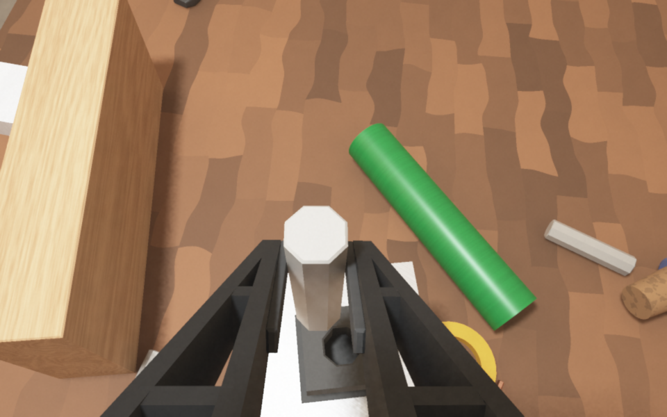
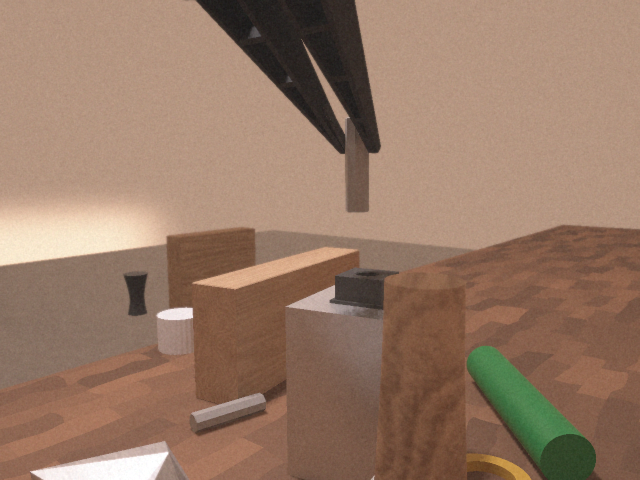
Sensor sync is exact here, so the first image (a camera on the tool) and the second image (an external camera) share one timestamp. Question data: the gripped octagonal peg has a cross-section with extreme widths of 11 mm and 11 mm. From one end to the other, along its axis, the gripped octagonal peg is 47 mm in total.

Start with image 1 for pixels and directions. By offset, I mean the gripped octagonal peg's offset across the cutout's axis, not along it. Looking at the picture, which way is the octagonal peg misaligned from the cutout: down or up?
Up

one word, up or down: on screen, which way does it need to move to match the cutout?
down

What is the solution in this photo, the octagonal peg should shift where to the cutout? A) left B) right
B
